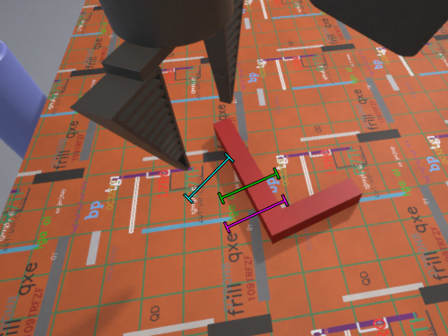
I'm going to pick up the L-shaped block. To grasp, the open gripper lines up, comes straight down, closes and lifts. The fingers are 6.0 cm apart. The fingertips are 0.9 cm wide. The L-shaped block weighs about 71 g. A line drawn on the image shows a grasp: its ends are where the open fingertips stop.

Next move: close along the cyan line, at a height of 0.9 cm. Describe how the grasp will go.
A finger hits the L-shaped block on the way in.
